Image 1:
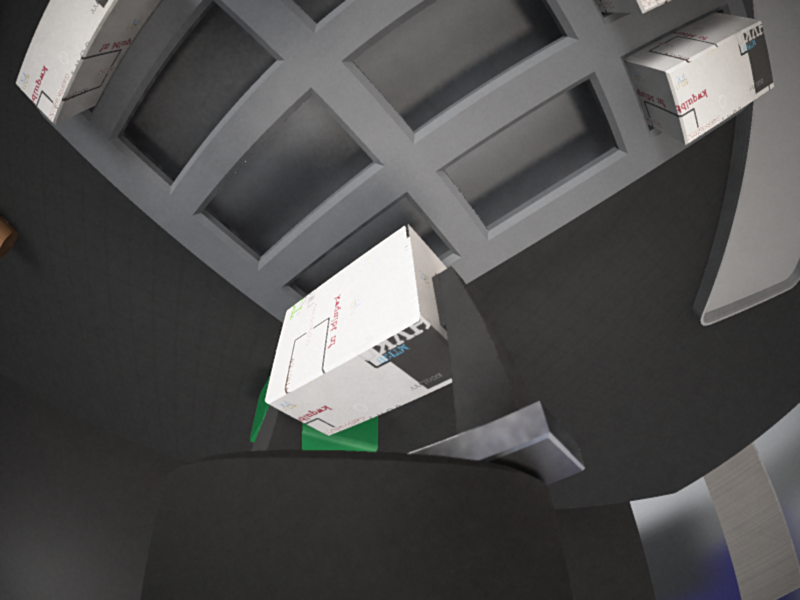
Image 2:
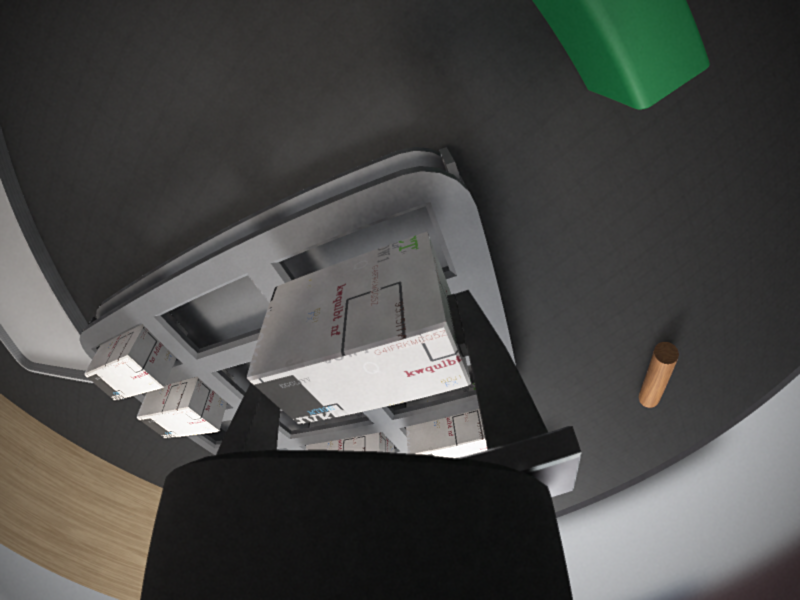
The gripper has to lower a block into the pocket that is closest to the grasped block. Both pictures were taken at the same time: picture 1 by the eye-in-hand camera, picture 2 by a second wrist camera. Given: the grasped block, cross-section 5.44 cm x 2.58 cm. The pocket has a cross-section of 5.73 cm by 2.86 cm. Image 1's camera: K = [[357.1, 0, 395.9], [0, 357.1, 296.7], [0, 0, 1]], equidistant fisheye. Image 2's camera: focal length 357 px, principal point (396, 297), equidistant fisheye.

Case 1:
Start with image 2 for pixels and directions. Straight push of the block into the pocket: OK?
Yes. It's lined up and straight, so slide it straight in.

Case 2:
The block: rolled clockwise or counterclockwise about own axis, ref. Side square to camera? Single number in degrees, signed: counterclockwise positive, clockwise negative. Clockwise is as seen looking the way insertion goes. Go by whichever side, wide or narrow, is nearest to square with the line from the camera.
27.3
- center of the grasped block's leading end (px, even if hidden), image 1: (366, 293)
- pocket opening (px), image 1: (367, 272)
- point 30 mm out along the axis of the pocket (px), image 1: (364, 332)
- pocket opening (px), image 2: (364, 268)
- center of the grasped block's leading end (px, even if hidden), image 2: (362, 288)
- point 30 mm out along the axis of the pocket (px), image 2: (360, 328)
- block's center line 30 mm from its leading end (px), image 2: (359, 356)
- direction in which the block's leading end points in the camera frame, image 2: [-0.04, -0.65, 0.76]
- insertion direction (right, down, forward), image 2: [-0.04, -0.65, 0.76]
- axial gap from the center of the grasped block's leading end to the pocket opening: 11.3 mm
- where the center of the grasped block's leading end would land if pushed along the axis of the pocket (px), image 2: (363, 268)
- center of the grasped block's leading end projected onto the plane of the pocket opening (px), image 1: (367, 273)

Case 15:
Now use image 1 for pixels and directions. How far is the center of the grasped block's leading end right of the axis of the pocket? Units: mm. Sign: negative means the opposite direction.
0.2
